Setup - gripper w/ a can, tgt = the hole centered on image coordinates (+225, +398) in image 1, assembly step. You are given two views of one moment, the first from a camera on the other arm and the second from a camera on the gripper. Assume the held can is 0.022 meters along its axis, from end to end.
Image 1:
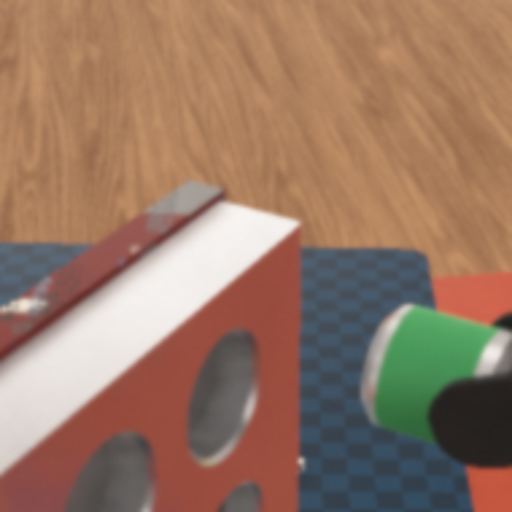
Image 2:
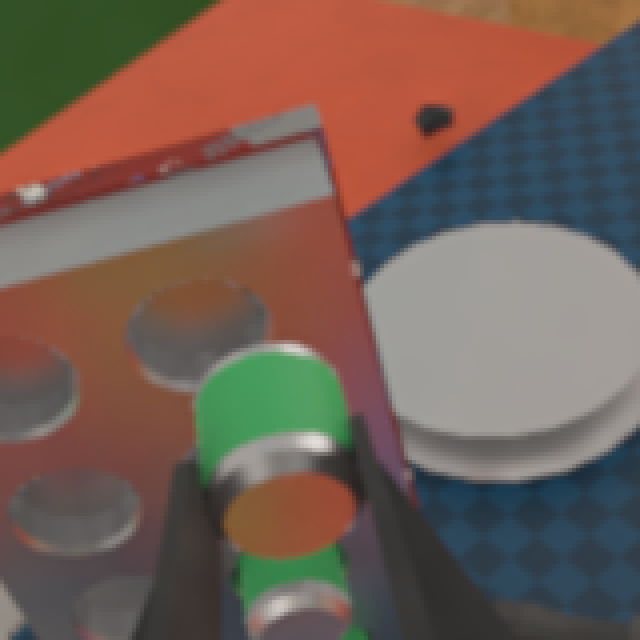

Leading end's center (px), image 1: (382, 362)
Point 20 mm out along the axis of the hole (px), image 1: (328, 432)
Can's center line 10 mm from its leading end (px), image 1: (438, 378)
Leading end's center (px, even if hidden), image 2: (265, 388)
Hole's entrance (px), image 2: (199, 337)
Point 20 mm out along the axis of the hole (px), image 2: (211, 427)
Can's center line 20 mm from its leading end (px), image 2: (287, 501)
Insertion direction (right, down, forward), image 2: [-0.12, -0.58, 0.80]
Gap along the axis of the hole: 25 mm
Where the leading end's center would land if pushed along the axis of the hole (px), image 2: (244, 278)
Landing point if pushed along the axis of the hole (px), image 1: (253, 322)
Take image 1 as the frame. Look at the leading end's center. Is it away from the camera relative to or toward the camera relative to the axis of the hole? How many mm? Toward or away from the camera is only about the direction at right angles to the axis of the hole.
Away, 2 mm
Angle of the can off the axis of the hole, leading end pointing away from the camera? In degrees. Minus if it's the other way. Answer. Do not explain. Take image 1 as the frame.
0.0
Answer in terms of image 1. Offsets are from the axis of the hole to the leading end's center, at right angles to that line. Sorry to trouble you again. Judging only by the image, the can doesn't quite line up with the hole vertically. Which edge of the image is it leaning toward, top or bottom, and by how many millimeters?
Top, 14 mm
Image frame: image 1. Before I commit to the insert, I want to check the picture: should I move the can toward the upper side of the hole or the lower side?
Move it toward the lower side in the picture.
